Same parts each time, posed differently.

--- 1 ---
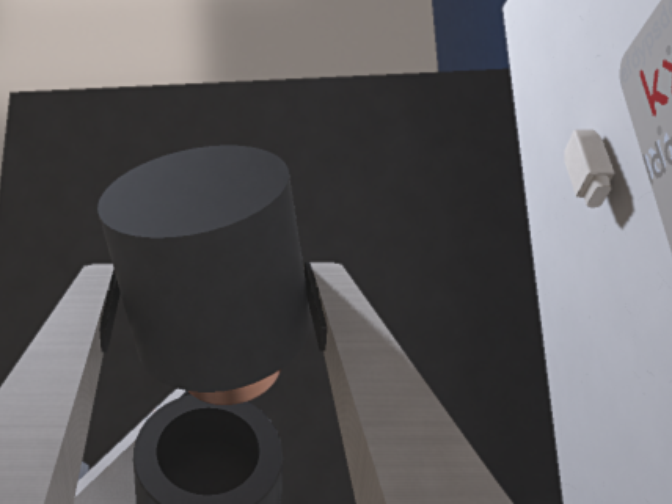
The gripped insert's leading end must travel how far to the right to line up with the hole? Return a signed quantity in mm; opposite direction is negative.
-6

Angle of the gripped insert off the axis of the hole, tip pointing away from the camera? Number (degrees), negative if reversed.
-1

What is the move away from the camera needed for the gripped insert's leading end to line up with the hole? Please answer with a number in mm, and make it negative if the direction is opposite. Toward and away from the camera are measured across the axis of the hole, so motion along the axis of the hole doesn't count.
0
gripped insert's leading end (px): (231, 366)
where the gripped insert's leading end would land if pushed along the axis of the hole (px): (231, 447)

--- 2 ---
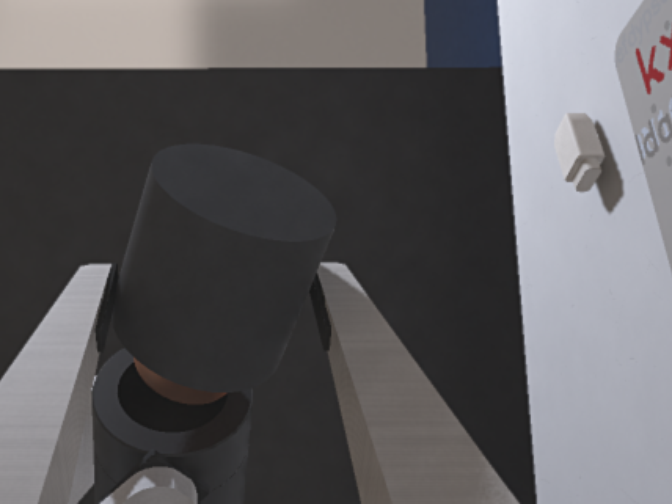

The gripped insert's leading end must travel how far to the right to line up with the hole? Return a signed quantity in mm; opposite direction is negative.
-2

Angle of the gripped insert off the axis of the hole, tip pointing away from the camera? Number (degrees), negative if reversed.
-1

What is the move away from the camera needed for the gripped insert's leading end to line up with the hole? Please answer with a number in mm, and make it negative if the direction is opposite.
-2
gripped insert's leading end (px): (183, 365)
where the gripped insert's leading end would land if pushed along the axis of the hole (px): (182, 381)

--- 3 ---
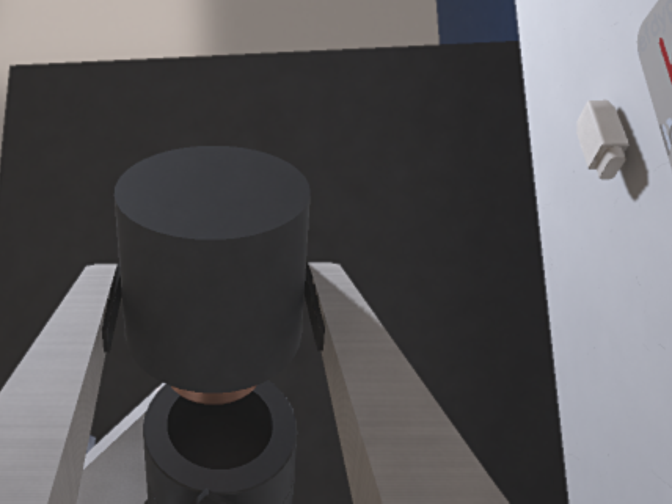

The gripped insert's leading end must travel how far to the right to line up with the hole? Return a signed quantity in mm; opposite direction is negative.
1

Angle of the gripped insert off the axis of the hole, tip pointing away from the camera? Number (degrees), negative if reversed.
-1

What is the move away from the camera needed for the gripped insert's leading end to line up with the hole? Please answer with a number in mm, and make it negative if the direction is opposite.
-2
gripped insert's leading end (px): (213, 365)
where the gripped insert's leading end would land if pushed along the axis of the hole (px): (213, 413)

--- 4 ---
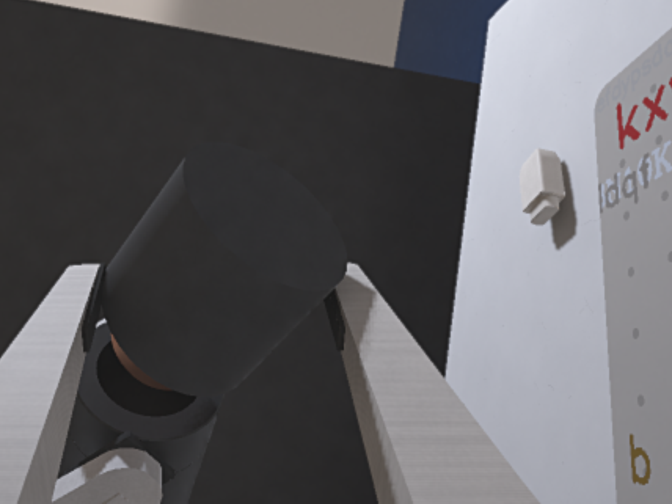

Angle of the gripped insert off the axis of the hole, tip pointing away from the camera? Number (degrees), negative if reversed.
3

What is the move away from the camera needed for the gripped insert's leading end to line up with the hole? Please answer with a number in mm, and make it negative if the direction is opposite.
-2
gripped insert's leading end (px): (155, 344)
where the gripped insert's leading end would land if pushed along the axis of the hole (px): (150, 363)

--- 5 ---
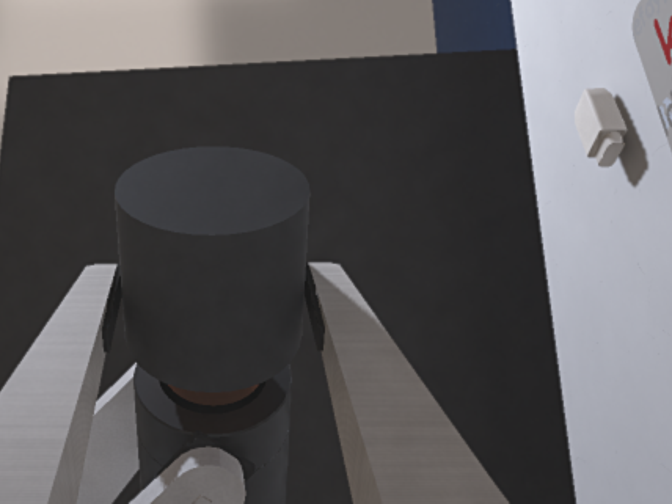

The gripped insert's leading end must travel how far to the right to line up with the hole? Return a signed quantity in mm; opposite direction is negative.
0

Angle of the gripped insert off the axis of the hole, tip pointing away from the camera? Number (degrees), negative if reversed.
0

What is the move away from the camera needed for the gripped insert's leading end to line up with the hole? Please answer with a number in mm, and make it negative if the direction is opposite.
0
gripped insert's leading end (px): (213, 366)
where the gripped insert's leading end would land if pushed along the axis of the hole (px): (213, 372)

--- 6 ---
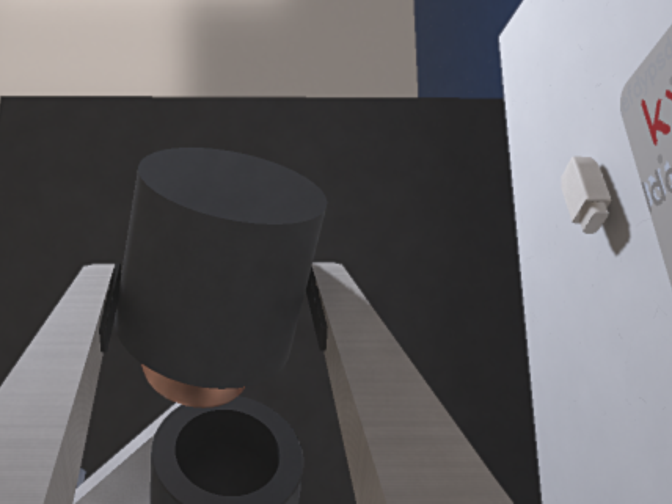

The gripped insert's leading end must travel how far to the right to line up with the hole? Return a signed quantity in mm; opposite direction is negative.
9

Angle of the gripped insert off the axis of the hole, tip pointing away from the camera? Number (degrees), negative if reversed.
-4

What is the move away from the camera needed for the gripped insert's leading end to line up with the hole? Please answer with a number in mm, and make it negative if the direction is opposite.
1
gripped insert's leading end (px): (194, 371)
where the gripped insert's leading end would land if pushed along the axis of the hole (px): (190, 449)

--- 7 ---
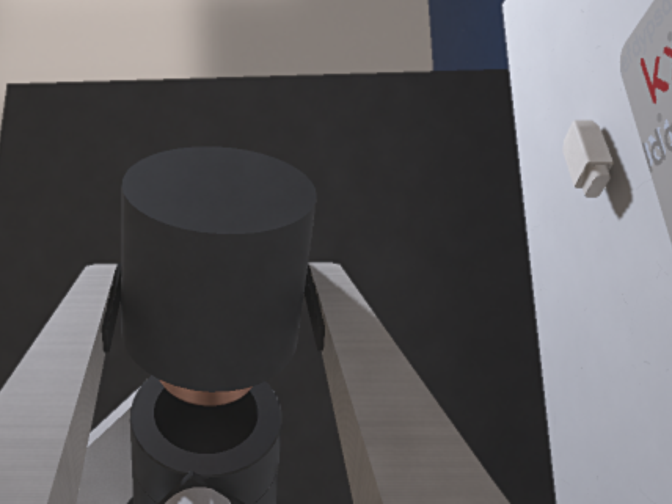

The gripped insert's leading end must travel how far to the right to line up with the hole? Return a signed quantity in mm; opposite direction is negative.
0

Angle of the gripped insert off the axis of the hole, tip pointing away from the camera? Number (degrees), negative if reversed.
0

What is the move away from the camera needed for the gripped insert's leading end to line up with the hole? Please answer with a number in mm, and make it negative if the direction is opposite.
2
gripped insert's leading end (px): (206, 367)
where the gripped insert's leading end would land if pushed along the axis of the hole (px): (206, 415)

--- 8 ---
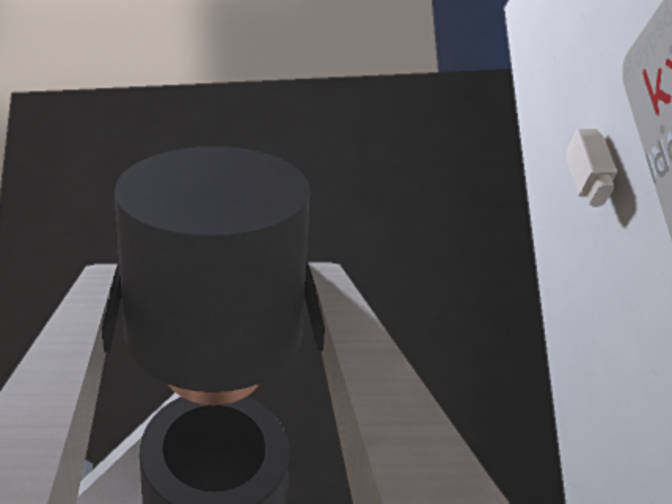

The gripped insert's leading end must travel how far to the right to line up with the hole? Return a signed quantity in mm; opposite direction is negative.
0

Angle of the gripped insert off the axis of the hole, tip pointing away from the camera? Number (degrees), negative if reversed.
0

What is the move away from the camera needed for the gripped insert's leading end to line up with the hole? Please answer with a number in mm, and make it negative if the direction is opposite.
0
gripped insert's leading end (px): (213, 366)
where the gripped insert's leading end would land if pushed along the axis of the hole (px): (214, 445)
